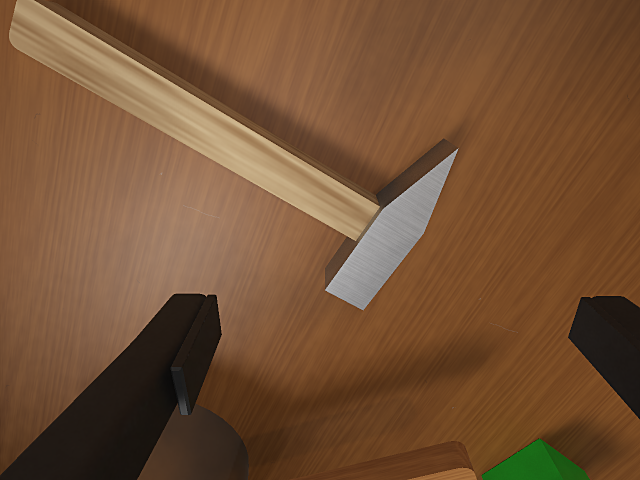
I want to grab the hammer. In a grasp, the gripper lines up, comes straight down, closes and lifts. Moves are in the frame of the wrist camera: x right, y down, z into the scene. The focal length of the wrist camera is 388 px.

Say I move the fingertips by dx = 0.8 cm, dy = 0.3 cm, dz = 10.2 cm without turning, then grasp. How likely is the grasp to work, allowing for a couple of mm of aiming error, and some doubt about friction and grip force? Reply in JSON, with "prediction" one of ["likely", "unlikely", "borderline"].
{"prediction": "borderline"}

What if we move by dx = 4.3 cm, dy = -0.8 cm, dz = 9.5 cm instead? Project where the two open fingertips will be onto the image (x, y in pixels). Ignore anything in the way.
(354, 261) and (535, 262)

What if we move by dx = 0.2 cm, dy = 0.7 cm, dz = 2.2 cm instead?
(244, 322) and (534, 324)
